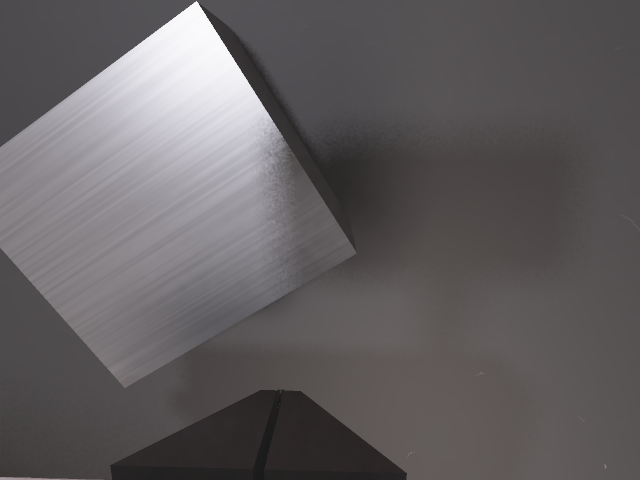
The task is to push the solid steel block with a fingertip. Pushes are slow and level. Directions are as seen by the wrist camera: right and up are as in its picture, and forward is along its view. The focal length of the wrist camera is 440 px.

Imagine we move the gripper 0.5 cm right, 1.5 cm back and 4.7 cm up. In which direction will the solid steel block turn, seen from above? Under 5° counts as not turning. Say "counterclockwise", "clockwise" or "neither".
counterclockwise

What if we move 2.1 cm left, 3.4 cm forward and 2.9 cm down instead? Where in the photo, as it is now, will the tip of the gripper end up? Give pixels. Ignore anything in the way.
[232, 443]

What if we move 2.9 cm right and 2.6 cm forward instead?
[369, 373]

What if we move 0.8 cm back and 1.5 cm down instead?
[278, 465]
